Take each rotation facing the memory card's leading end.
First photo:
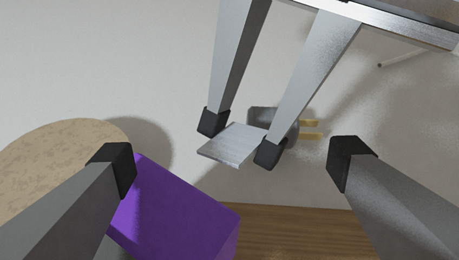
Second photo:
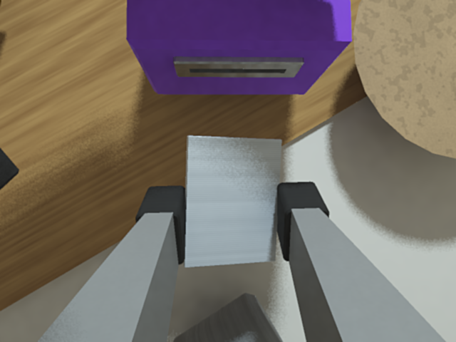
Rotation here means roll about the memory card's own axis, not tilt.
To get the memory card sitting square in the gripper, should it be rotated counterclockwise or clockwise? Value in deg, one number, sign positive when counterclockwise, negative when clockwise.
-17

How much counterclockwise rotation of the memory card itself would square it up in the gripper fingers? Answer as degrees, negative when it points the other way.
-17
